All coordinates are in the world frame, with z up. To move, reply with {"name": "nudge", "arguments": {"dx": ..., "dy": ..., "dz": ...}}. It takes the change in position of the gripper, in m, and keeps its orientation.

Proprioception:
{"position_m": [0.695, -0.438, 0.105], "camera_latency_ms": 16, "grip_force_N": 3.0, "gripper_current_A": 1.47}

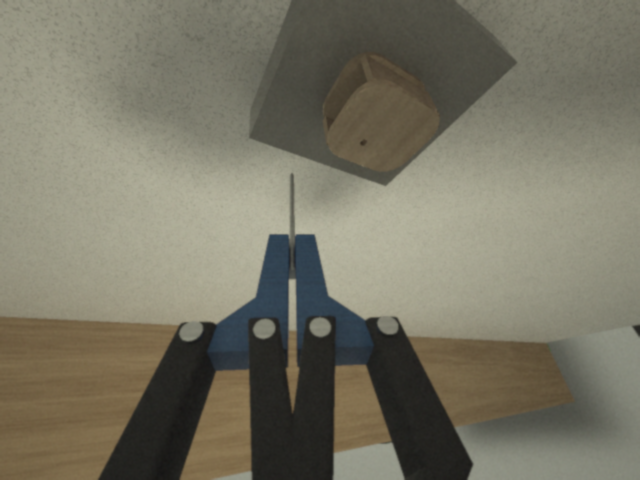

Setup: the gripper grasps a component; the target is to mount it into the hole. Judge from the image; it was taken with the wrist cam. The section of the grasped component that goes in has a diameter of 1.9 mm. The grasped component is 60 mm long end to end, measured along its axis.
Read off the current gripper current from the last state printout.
1.47 A
